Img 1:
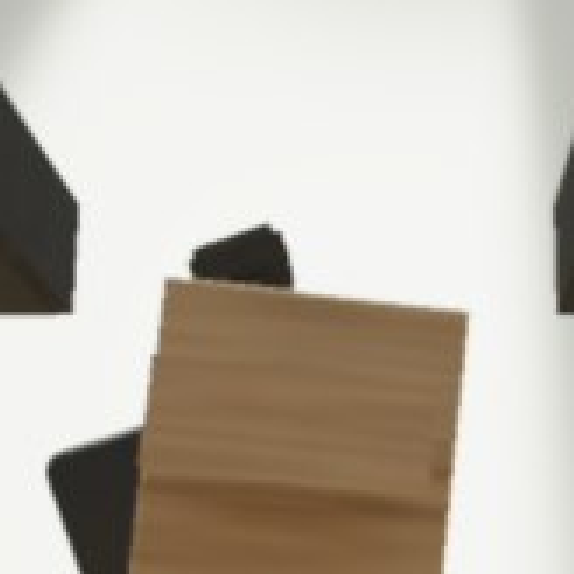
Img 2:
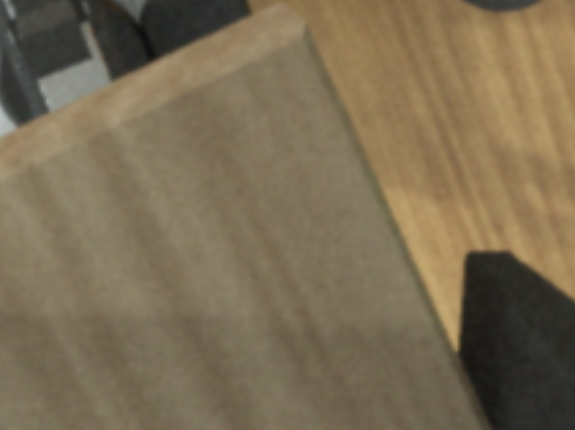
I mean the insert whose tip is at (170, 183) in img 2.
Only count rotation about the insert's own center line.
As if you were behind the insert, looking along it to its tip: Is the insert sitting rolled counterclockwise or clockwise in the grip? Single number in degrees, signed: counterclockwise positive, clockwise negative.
26
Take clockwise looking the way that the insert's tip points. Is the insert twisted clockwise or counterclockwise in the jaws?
Counterclockwise
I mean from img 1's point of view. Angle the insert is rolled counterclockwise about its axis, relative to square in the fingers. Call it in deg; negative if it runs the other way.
-26
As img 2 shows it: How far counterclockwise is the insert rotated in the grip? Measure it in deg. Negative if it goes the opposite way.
26
